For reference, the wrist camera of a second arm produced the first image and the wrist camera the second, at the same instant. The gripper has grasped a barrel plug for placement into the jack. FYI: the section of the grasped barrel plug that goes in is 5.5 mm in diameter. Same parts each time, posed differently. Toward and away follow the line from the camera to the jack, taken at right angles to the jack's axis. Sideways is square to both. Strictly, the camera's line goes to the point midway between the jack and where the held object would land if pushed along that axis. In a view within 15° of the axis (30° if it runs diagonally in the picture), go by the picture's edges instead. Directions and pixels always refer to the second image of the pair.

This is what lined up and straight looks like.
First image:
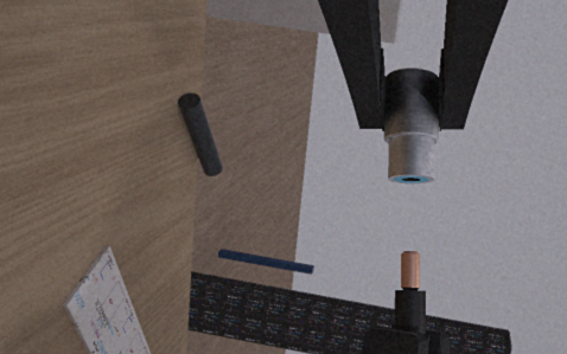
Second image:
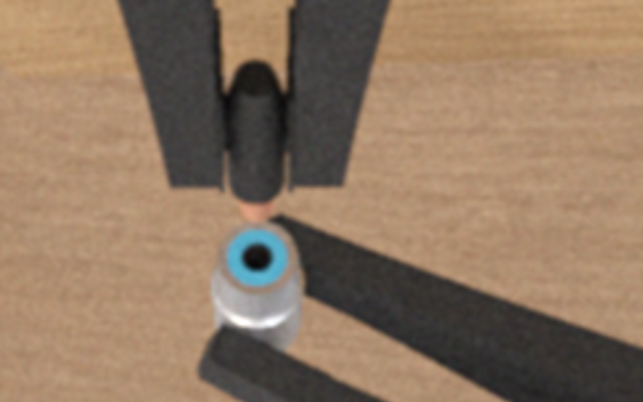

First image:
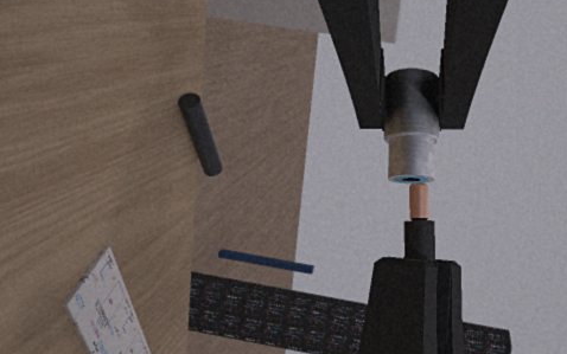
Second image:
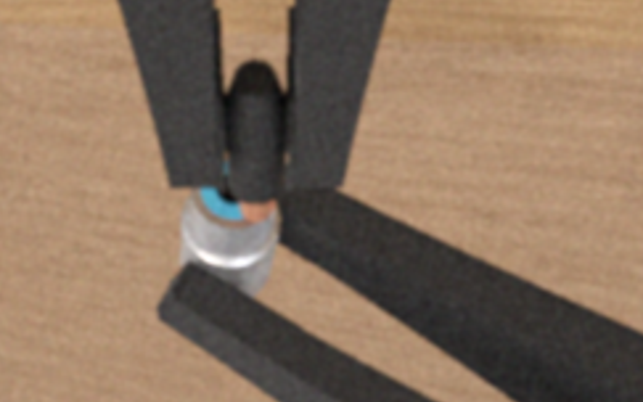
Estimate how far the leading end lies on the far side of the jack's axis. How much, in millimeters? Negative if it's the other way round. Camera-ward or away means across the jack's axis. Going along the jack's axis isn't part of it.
-3.8
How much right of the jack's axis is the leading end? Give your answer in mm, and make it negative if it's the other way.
4.1
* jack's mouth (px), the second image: [233, 189]
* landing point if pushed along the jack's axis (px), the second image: [255, 213]
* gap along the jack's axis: 2.2 mm

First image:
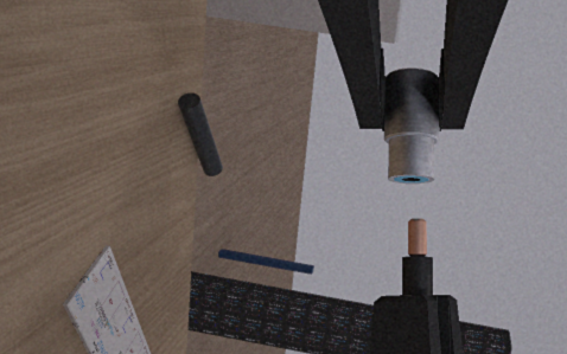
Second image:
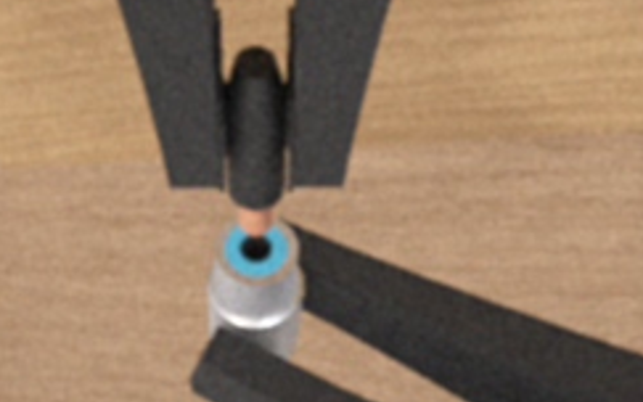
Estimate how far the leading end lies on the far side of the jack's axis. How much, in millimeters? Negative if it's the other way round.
-2.0
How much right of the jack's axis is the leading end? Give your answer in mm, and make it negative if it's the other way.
-0.1
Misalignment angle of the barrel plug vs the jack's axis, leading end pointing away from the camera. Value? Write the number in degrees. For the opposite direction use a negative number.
0
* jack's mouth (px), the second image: [255, 248]
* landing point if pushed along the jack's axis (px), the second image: [255, 258]
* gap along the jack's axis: 12.0 mm

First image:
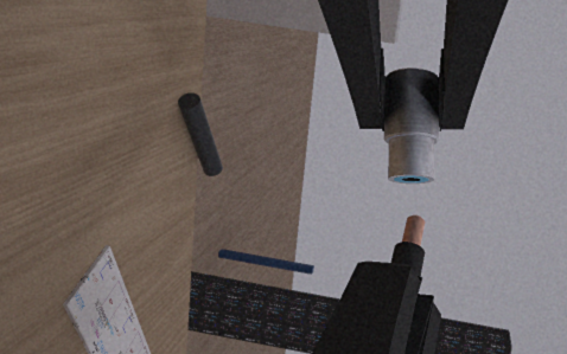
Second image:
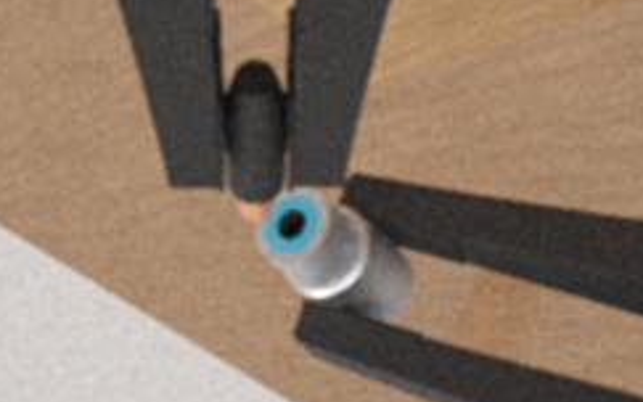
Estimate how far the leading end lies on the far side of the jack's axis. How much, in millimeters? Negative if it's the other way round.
-1.1
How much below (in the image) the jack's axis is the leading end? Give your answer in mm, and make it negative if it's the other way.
1.3
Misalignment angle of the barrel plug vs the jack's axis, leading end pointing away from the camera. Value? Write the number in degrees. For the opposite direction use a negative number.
22
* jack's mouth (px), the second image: [291, 224]
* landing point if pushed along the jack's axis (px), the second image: [291, 233]
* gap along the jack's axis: 11.9 mm

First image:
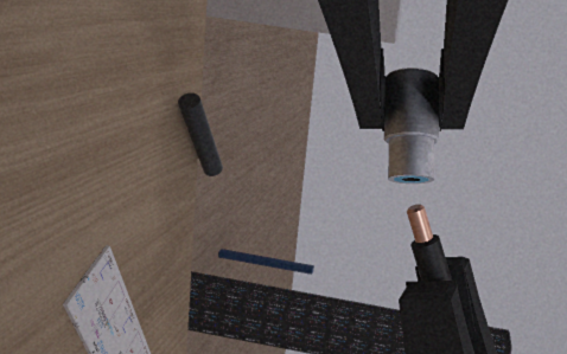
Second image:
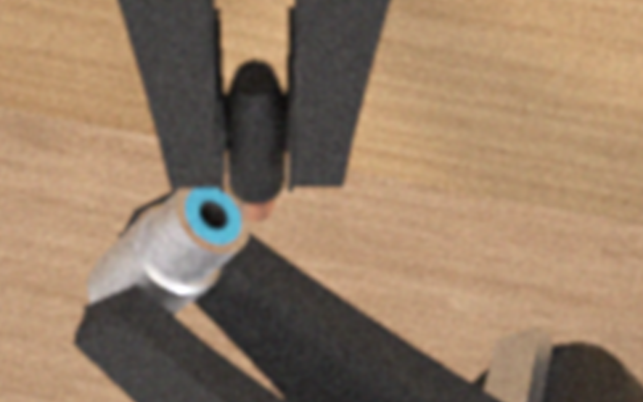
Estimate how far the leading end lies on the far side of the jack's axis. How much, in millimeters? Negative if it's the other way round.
0.2
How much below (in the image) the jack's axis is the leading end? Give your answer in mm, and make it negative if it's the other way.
3.9
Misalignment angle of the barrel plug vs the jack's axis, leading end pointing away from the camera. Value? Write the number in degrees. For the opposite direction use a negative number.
26
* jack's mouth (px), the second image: [213, 215]
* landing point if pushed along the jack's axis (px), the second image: [230, 232]
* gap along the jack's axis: 8.8 mm

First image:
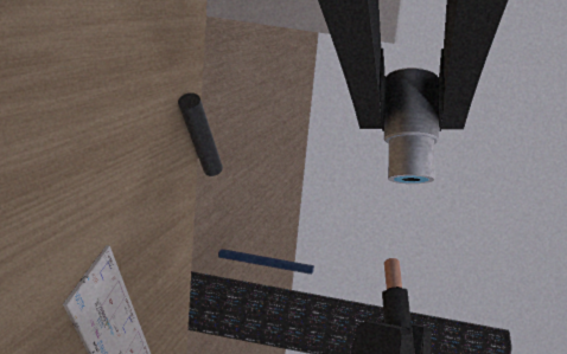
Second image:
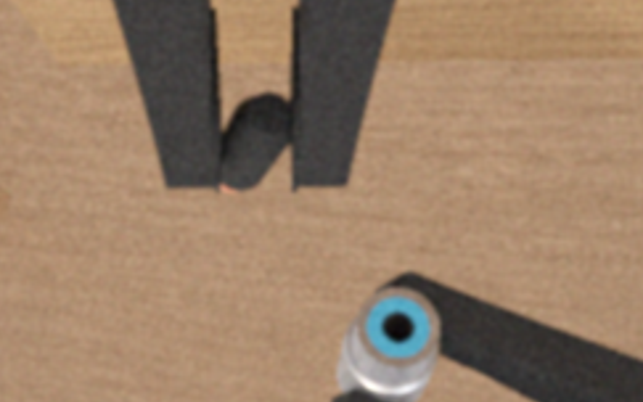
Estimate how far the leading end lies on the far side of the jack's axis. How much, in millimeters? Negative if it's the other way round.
14.9
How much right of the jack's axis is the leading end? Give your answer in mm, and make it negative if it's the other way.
-30.5
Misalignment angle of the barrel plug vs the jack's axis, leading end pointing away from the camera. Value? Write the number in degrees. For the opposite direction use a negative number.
10
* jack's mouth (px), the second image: [398, 327]
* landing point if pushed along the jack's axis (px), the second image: [233, 224]
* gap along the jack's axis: 21.7 mm
